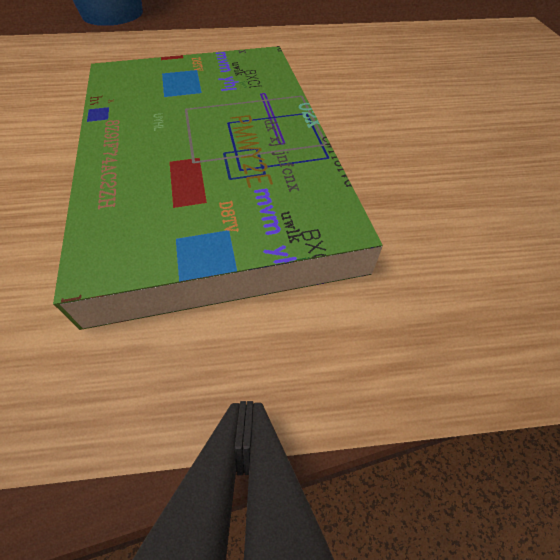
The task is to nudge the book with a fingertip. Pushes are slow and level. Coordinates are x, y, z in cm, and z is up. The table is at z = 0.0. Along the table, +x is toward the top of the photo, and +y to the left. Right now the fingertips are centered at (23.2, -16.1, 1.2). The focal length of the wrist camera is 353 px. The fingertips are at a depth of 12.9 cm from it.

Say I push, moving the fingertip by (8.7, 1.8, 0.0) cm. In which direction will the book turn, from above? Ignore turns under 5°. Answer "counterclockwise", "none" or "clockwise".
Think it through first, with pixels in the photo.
The push goes from (247, 413) to (220, 234).
In the photo, it goes mostly up.
The center of mass is at (206, 150).
The push's line passes through the center of mass.
Pushing up, through the center of mass, slides it with almost no turn.
Answer: none

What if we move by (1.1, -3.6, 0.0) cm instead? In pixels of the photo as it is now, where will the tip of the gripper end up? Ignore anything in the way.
(343, 383)

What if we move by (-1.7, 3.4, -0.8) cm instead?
(151, 468)

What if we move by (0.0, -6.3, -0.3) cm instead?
(416, 415)

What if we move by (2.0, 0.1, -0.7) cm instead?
(248, 368)
